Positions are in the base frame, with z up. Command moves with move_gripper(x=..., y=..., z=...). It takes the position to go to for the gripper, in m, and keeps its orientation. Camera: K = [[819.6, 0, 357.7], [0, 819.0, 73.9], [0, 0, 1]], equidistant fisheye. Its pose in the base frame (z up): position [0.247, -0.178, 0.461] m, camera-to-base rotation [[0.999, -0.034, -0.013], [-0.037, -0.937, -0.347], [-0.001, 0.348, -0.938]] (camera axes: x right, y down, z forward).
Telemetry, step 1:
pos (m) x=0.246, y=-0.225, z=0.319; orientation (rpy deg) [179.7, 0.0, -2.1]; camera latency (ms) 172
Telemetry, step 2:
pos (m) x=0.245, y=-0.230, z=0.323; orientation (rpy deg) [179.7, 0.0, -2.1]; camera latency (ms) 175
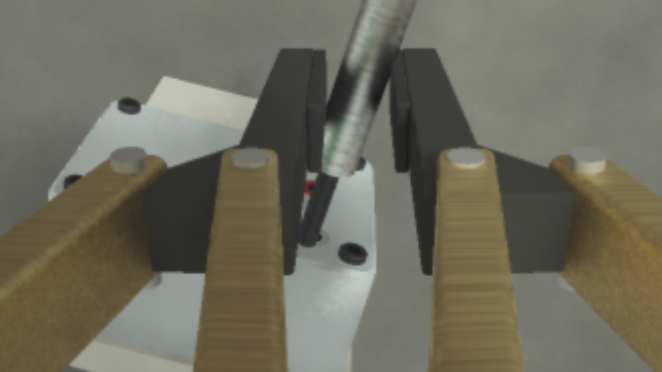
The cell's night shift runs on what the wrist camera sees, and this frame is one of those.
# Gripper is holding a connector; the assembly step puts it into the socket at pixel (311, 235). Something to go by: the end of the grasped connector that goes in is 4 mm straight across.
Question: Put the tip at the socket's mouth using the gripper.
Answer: move_gripper(x=0.245, y=-0.237, z=0.309)

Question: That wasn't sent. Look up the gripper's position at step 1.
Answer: x=0.246, y=-0.225, z=0.319
